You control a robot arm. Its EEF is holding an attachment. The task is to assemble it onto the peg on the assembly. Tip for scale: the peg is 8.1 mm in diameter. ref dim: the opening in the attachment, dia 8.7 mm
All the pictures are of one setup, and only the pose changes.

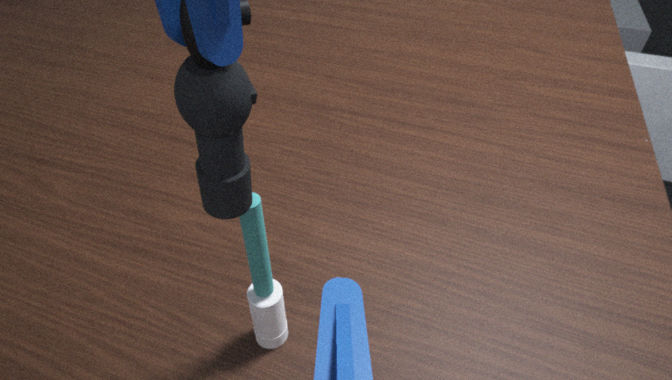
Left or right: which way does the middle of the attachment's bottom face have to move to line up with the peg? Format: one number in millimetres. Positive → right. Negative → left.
6

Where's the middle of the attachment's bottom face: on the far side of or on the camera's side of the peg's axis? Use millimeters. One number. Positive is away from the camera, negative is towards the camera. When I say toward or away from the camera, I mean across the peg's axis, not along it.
-2

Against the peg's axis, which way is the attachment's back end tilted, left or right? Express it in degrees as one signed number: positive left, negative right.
-3.6
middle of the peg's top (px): (247, 196)
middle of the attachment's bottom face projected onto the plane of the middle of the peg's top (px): (228, 203)

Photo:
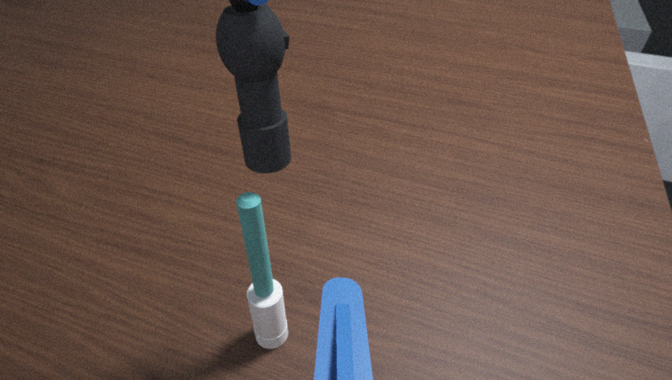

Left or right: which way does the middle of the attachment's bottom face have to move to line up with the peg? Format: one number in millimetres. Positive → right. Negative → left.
-8

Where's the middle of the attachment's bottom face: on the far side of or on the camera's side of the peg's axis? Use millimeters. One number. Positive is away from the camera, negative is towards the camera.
10

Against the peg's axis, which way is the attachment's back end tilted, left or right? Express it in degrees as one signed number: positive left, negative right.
1.0
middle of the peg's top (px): (247, 196)
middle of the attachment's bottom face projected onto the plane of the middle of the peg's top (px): (270, 174)

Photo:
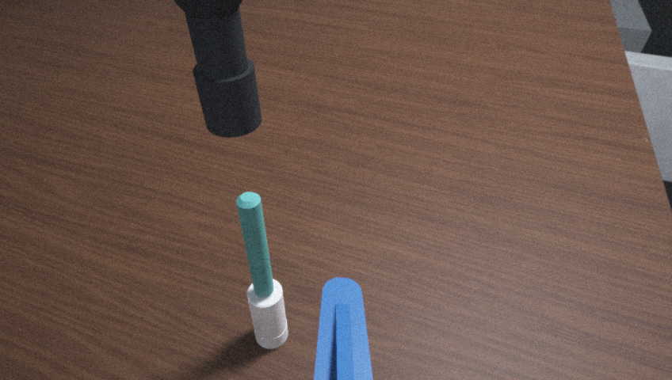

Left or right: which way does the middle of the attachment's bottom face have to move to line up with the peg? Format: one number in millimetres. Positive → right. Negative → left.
0

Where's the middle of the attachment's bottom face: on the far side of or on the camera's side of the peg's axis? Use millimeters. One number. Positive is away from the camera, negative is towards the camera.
0

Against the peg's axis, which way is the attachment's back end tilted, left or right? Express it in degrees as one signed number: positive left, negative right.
0.9
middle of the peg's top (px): (247, 196)
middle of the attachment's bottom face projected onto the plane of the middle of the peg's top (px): (247, 196)

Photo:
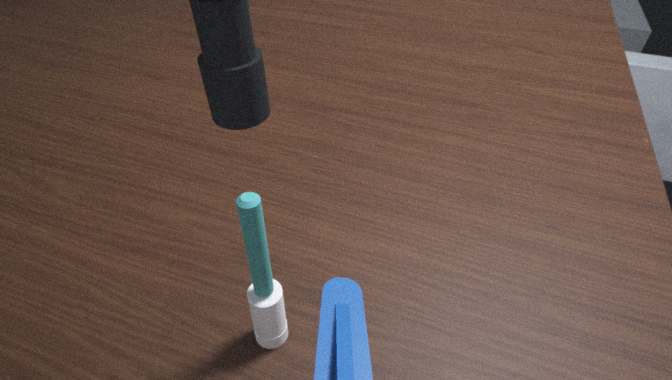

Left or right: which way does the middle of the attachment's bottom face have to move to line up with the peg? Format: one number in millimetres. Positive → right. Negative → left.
-2

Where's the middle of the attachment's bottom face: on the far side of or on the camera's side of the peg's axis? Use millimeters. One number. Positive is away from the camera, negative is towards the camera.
-4

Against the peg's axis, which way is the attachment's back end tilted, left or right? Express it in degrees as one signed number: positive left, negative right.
1.8
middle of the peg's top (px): (247, 196)
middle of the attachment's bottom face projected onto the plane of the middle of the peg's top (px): (256, 203)

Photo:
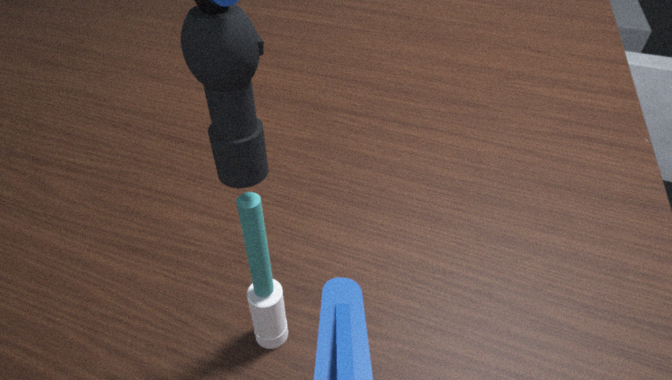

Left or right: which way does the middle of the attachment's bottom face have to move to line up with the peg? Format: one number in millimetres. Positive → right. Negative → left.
0

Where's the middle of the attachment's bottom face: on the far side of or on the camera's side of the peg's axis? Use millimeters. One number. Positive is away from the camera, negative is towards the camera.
0

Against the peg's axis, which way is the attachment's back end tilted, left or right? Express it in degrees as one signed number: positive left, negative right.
0.0
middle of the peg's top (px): (247, 196)
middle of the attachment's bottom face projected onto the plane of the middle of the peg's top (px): (247, 196)

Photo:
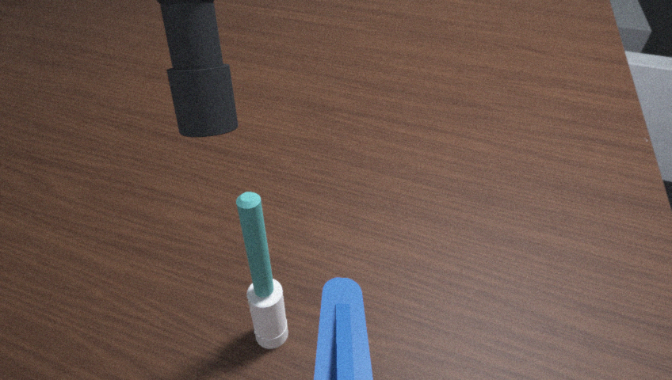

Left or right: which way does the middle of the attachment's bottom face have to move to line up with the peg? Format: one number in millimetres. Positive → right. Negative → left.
7

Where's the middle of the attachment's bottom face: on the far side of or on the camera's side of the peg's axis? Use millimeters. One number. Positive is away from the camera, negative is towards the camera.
-4
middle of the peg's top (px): (247, 196)
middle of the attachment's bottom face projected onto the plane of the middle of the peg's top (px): (227, 208)

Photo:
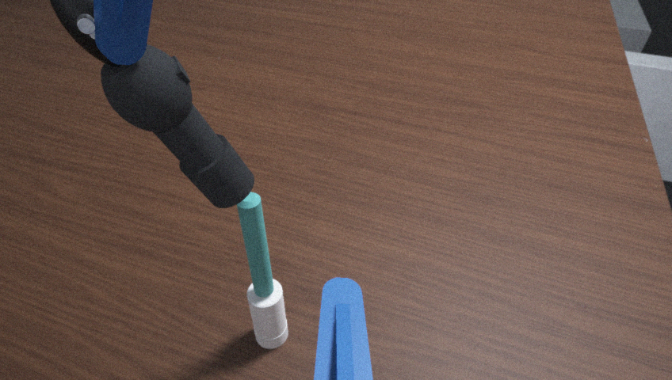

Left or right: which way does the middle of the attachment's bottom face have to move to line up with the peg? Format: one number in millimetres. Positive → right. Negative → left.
4

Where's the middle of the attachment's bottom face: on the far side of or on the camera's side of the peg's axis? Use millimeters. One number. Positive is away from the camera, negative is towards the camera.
-2

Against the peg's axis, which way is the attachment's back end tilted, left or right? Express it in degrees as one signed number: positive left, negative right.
21.6
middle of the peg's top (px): (247, 196)
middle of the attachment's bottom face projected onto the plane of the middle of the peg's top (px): (235, 202)

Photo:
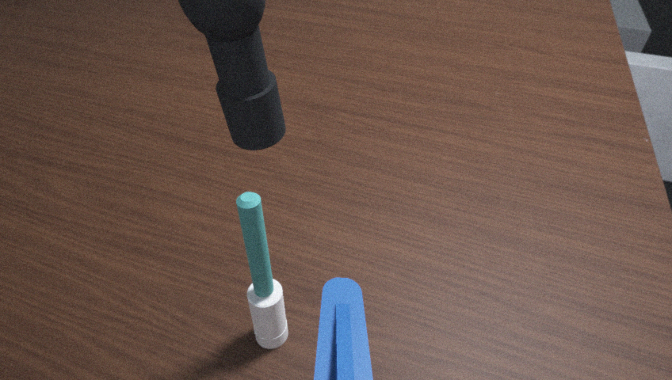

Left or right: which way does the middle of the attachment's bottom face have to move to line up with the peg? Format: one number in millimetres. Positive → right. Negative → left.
-6

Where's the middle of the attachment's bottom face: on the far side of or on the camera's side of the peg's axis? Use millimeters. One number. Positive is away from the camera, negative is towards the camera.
-3

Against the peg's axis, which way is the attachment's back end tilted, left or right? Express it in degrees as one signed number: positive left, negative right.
5.7
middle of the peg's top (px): (247, 196)
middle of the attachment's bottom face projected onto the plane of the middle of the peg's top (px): (267, 198)
